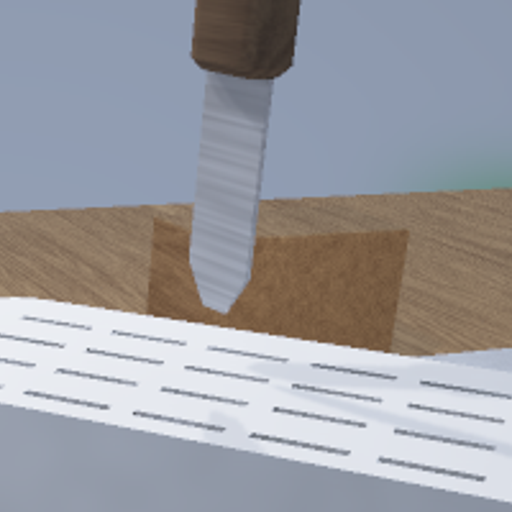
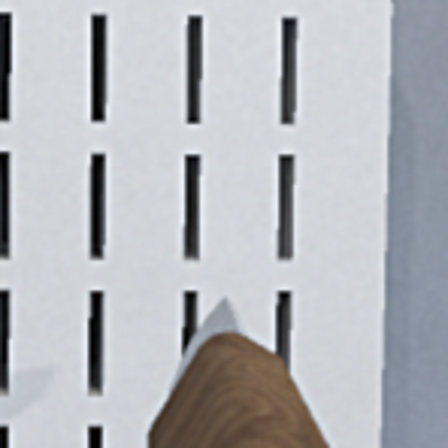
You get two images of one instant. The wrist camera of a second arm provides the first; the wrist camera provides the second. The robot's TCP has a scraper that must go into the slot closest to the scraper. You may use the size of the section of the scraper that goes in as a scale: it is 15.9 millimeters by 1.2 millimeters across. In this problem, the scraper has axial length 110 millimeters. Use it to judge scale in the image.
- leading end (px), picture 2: (197, 334)
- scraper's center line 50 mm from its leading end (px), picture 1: (243, 40)
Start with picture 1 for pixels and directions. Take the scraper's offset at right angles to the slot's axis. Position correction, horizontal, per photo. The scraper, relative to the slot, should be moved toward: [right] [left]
Right
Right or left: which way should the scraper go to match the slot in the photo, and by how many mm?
Right, 3.7 mm
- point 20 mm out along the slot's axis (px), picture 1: (237, 275)
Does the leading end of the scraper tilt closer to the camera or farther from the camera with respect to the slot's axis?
farther
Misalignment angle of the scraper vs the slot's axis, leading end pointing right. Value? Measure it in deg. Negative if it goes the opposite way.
0
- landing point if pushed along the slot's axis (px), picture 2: (189, 320)
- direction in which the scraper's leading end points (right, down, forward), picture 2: [0.01, -0.09, 1.00]
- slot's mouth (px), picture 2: (190, 343)
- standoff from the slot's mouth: 12.9 mm
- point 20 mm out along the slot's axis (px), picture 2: (203, 368)
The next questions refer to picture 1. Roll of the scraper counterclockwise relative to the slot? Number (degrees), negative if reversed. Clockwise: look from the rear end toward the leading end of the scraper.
-30
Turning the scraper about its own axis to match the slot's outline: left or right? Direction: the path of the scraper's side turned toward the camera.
right
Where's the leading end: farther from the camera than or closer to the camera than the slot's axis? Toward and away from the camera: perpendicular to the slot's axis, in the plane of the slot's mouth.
farther
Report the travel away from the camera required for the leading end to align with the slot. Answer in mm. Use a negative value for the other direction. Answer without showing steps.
-0.9
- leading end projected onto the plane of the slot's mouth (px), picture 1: (208, 371)
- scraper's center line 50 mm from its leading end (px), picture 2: (220, 419)
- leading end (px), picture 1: (214, 309)
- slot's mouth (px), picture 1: (226, 374)
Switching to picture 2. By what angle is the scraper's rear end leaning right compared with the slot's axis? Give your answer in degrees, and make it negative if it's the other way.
-3
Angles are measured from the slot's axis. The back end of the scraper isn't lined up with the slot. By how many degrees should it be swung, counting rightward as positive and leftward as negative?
+3°
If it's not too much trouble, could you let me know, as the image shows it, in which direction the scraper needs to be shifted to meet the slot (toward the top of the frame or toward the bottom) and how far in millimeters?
Toward the bottom of the frame, 3.8 mm
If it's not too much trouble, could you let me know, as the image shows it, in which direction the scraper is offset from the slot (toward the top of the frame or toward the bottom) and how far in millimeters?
Toward the top of the frame, 3.8 mm
